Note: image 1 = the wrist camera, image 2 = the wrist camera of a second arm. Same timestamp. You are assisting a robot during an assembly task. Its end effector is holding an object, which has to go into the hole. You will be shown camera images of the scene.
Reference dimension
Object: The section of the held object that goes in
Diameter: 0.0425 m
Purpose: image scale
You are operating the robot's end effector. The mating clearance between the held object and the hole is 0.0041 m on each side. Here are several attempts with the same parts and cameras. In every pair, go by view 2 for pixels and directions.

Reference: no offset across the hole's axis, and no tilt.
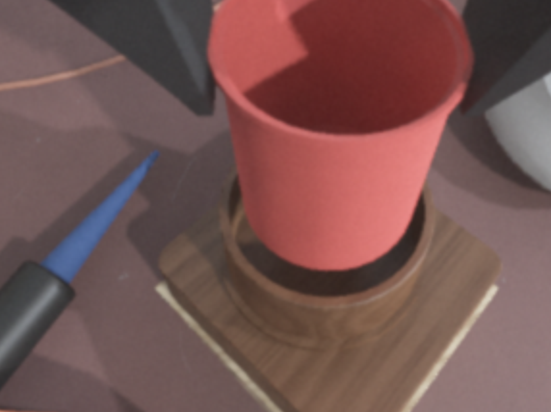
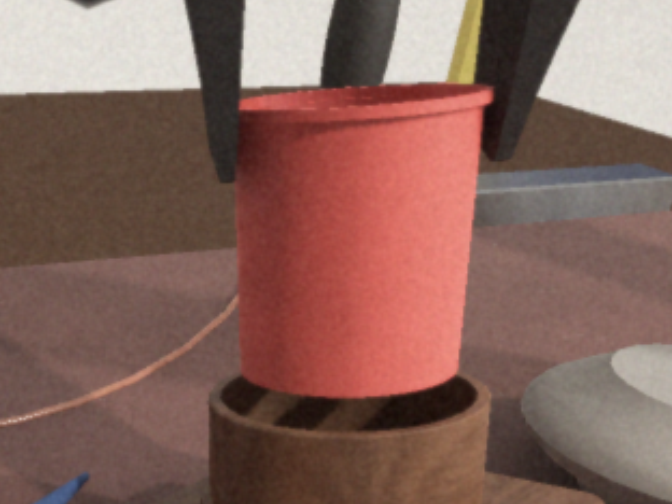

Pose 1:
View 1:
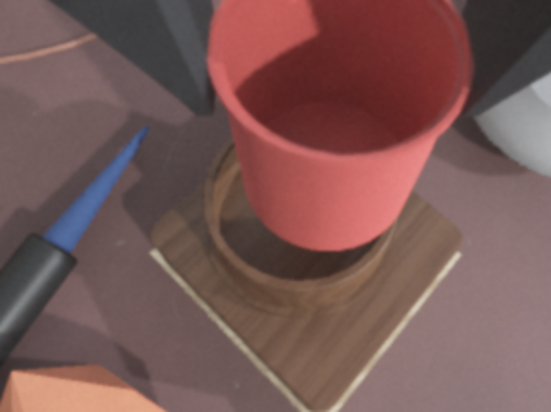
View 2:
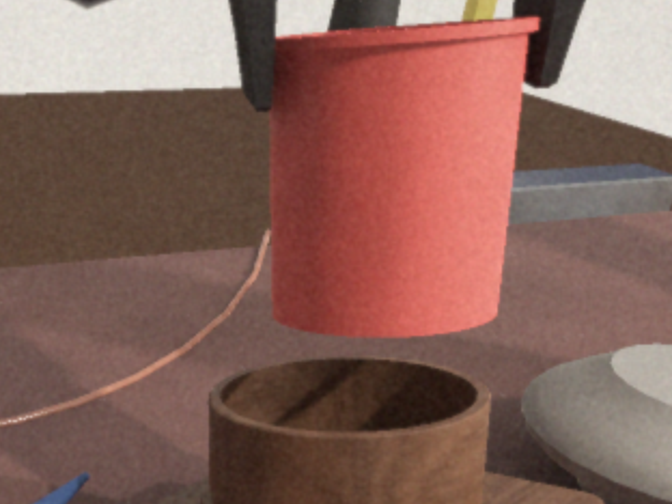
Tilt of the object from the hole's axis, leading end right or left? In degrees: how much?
0 deg
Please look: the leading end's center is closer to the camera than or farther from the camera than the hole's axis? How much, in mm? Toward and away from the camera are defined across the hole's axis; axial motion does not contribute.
closer, 0.1 mm
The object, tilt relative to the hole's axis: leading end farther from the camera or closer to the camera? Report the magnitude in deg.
closer, 1 deg

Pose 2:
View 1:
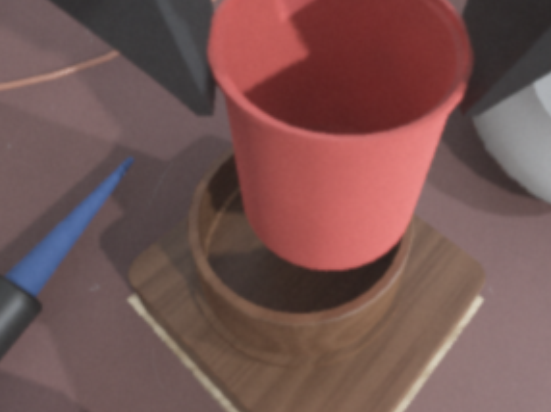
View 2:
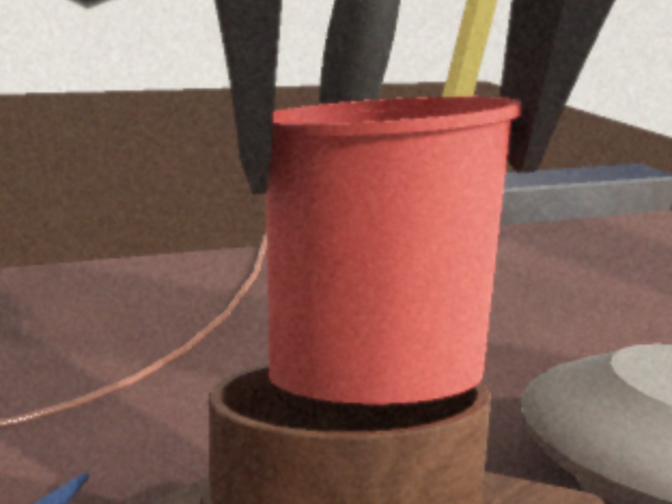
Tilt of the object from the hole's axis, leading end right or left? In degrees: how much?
0 deg
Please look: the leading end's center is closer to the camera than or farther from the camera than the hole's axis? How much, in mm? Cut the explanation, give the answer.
farther, 6.2 mm
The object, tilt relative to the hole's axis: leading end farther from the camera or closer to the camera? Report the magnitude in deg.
0 deg
